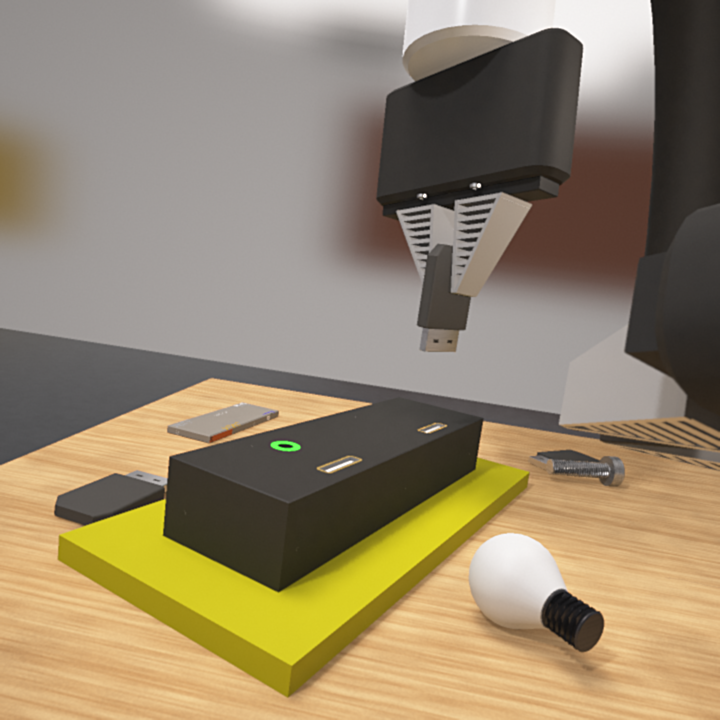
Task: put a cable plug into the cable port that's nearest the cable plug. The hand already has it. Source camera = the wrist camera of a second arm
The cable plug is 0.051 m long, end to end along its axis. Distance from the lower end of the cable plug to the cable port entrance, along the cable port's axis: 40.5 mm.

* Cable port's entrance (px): [432, 427]
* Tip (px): [437, 351]
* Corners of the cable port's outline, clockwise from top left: [418, 430], [437, 423], [445, 425], [427, 432]
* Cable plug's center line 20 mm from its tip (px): [444, 311]
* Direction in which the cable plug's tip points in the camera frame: [-0.14, 0.98, 0.16]
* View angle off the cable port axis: 75.8°
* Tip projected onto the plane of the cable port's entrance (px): [426, 430]
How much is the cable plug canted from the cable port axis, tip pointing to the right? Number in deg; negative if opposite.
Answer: -0.6
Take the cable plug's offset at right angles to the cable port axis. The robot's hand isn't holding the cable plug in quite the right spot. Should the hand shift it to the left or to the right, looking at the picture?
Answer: It should shift it to the right.
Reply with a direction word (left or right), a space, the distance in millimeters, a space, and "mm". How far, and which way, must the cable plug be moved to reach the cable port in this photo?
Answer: right 3 mm
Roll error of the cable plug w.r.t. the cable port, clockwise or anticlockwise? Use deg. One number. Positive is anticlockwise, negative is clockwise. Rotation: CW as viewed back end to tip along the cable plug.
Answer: -19.8
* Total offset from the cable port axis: 7 mm
